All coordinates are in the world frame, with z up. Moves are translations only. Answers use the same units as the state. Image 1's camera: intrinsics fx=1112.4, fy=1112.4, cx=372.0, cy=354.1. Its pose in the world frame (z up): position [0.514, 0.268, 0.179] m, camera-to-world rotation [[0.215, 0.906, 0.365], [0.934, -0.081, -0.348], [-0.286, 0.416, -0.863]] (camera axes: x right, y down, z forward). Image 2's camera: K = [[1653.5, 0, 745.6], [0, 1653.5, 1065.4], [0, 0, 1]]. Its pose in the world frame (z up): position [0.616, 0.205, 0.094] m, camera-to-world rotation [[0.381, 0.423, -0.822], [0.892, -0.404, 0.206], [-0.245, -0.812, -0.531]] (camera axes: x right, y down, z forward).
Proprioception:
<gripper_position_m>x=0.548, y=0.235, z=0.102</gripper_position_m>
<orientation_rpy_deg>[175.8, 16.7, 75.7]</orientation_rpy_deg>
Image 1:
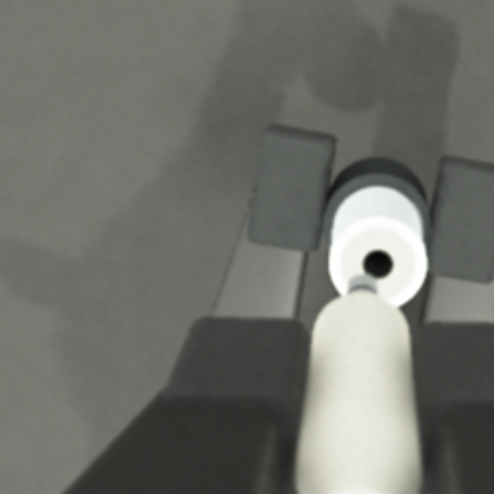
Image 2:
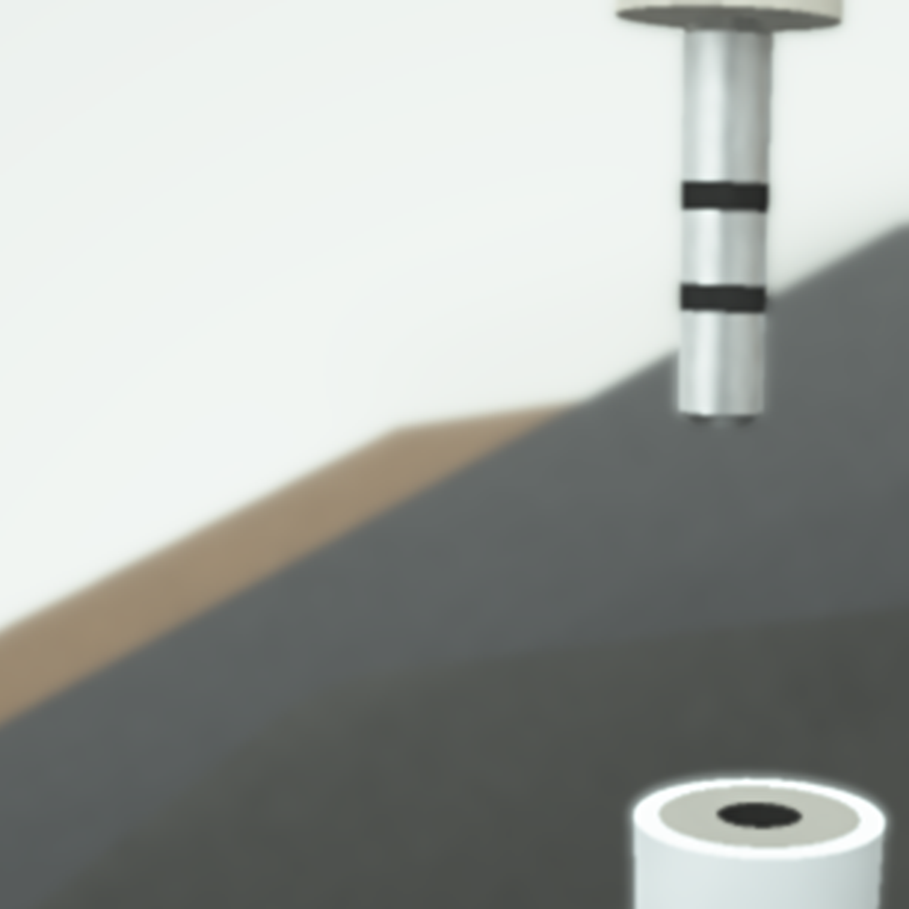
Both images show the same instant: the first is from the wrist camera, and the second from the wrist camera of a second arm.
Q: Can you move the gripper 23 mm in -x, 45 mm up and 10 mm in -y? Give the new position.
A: x=0.525, y=0.225, z=0.147
